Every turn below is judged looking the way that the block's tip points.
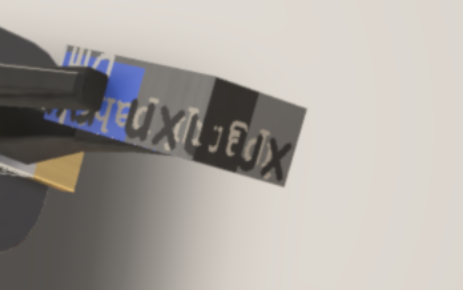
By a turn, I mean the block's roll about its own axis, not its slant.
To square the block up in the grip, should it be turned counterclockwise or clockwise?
Counterclockwise
